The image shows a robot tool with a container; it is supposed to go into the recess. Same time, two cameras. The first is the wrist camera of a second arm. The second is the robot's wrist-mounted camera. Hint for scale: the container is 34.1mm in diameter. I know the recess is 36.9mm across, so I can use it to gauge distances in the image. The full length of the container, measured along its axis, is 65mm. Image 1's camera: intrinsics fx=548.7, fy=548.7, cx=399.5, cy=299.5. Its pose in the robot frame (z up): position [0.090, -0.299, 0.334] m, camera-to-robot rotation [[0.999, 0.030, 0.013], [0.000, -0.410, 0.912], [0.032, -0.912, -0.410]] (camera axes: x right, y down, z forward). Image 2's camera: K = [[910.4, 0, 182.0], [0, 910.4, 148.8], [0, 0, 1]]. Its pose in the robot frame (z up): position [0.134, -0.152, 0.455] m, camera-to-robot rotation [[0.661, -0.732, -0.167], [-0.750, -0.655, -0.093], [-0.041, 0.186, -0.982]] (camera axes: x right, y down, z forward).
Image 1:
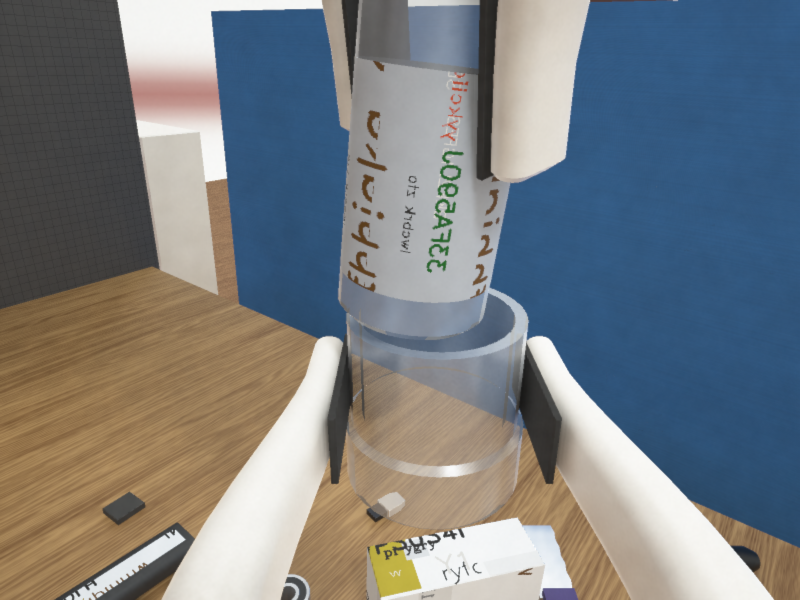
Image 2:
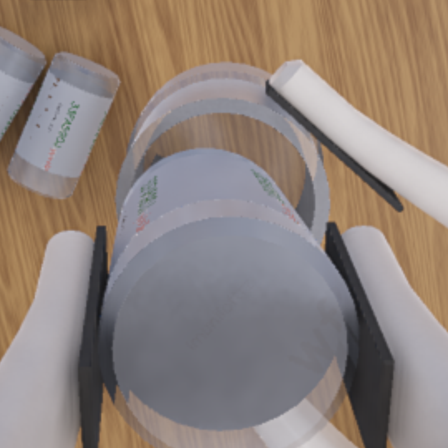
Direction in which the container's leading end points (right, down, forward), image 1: [-0.11, 0.90, 0.43]
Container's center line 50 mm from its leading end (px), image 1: (441, 79)
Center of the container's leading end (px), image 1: (410, 307)
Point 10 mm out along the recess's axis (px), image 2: (221, 218)
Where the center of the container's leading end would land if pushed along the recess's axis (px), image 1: (410, 314)
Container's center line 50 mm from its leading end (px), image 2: (221, 311)
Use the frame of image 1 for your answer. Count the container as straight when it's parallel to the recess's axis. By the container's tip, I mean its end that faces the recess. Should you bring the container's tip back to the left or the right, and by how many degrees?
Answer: The right, 6°
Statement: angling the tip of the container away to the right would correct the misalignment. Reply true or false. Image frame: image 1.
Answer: true
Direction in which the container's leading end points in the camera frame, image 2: [-0.03, -0.14, 0.99]
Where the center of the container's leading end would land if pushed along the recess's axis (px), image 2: (204, 228)
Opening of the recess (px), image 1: (436, 313)
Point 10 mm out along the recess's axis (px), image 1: (437, 274)
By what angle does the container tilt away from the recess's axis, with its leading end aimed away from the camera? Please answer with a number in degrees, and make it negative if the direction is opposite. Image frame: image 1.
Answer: +1
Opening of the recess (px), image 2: (222, 203)
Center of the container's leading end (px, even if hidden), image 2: (204, 231)
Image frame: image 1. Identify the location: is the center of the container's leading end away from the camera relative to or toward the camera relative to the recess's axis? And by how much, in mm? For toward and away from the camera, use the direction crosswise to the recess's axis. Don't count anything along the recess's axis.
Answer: Toward, 1.2 mm
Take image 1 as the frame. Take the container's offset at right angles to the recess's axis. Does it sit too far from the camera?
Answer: No.
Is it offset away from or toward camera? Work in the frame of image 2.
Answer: Away
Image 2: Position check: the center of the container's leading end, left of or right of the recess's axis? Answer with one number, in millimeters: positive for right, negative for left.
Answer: -3.0
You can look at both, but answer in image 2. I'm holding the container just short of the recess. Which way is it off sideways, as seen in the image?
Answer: Left.
